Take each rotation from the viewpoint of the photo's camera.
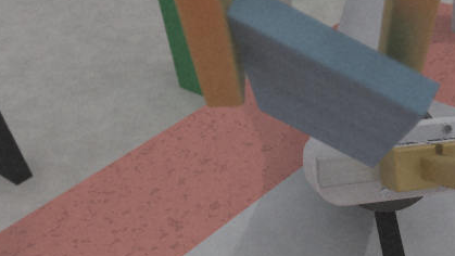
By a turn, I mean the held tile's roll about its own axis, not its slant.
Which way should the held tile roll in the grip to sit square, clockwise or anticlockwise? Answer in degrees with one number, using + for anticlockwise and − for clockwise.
+28

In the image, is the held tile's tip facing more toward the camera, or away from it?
Away
